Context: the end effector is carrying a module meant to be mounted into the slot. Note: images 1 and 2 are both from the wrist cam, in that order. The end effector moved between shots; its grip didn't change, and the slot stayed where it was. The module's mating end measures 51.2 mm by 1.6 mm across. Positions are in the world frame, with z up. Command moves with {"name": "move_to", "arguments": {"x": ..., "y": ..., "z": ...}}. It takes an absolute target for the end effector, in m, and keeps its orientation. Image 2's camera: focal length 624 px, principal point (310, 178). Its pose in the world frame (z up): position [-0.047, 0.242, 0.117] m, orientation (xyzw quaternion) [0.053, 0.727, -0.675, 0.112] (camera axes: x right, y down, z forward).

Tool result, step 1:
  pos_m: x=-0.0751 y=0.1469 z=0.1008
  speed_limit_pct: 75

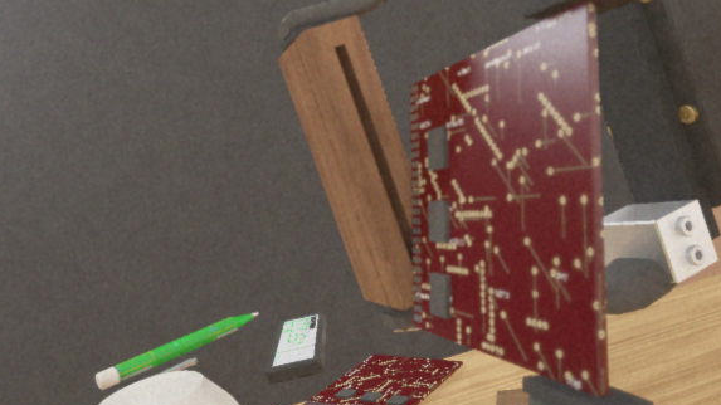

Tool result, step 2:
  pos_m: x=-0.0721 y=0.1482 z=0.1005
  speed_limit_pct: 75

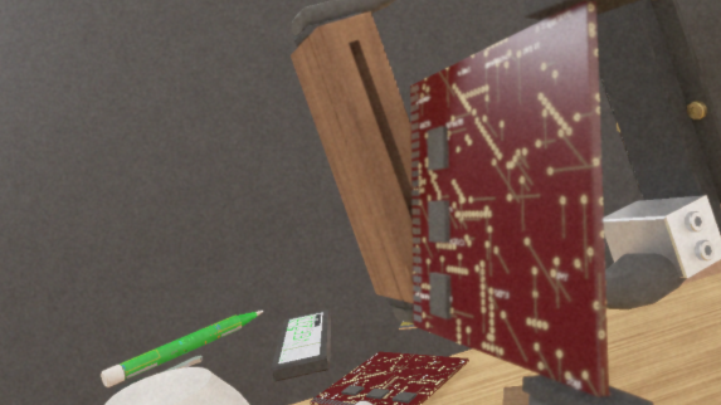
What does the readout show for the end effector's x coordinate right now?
-0.0721
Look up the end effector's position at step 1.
x=-0.0751 y=0.1469 z=0.1008
